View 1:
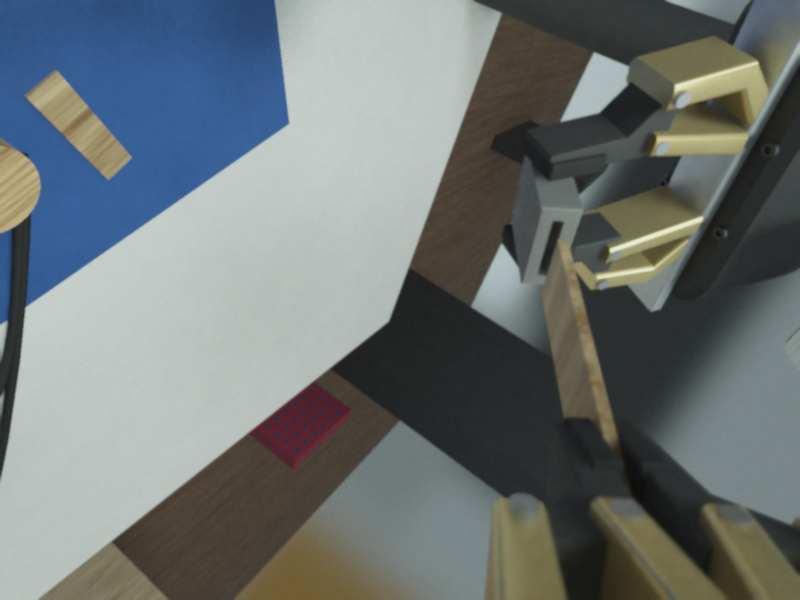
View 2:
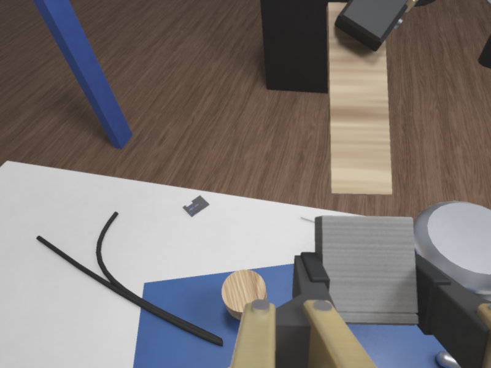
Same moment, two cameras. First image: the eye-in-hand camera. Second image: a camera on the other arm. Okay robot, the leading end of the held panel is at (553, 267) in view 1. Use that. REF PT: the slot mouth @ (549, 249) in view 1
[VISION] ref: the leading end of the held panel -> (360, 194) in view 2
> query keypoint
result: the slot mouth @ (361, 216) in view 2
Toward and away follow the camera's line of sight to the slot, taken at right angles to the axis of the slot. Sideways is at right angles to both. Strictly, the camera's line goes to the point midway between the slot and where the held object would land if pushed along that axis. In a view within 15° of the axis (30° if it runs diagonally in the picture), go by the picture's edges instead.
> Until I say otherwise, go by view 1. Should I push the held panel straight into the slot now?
Yes. It's lined up and straight, so slide it straight in.
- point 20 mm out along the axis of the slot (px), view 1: (560, 298)
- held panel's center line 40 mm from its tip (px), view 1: (578, 383)
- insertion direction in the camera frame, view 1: [0.05, -0.73, 0.68]
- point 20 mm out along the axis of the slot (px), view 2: (359, 160)
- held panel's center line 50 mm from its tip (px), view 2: (356, 61)
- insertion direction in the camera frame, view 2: [-0.02, 0.99, -0.14]
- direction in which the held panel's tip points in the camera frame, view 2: [-0.02, 0.99, -0.14]
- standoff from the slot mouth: 7.7 mm
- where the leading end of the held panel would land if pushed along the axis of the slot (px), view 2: (361, 216)
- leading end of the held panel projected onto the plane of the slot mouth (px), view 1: (549, 249)
